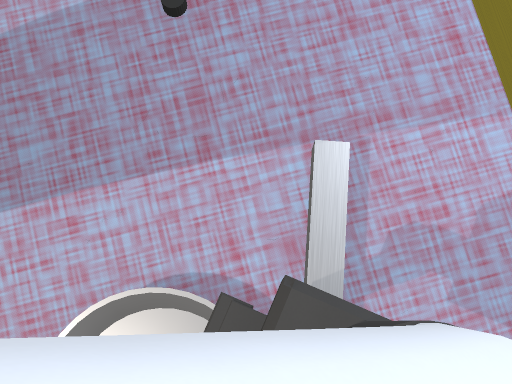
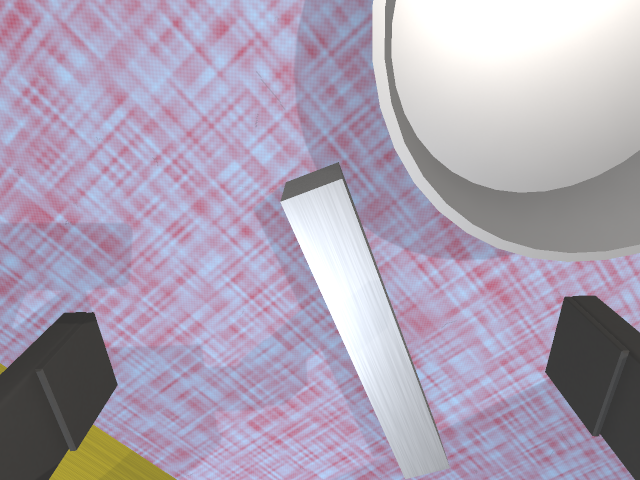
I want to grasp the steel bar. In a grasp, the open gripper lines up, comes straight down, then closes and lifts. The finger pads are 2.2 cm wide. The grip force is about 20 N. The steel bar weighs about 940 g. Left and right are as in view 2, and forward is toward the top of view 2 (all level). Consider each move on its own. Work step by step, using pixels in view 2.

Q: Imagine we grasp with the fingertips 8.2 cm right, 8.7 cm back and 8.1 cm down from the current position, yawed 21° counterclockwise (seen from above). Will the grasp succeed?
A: Open fingertips: [383, 406] and [585, 342]
Their height above the table: 1.3 cm
Way in: a finger hits the steel bar at [392, 441].
Answer: No.

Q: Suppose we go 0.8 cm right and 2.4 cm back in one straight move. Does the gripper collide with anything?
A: Path of the gripper's tip: [328, 342] to [359, 416]
Height above the table: 9.5 cm to 9.5 cm
Nothing is in the way.
Answer: No.

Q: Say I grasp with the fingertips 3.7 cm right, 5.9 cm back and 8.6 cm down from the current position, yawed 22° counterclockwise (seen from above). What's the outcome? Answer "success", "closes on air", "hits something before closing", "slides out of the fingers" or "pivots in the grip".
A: Open fingertips: [300, 359] and [501, 287]
Their height above the table: 0.9 cm
Way in: clear.
The fingers overlap it by 1.9 cm from their tips.
Width at the pads: 2.5 cm
Once gripped, the pads press on it head-on.
Weight: about 940 g
Center of mass: [375, 338], 0.1 cm horizontally from the middle of where it's gripped
The pads can hold that.
Answer: success

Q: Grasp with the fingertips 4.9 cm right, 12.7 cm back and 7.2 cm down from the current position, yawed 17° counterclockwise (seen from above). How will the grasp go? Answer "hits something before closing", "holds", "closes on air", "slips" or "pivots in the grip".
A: Open fingertips: [321, 467] and [514, 422]
Their height above the table: 2.3 cm
Way in: clear.
The fingers overlap it by 0.5 cm from their tips.
Width at the pads: 2.5 cm
Once gripped, the pads press on it head-on.
Weight: about 940 g
Center of mass: [375, 338], 6.9 cm horizontally from the middle of where it's gripped
That's more twist than the pads can resist.
Answer: pivots in the grip
